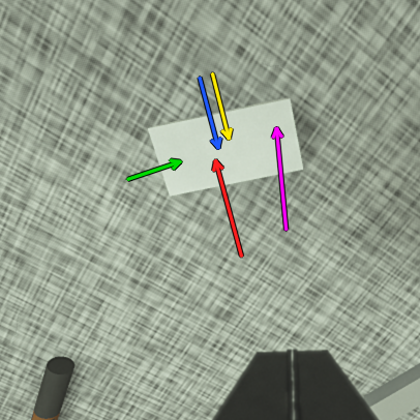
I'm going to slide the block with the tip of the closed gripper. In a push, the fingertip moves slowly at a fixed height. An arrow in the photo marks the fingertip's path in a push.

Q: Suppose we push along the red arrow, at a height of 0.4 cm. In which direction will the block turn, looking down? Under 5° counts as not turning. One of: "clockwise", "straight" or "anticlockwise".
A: clockwise
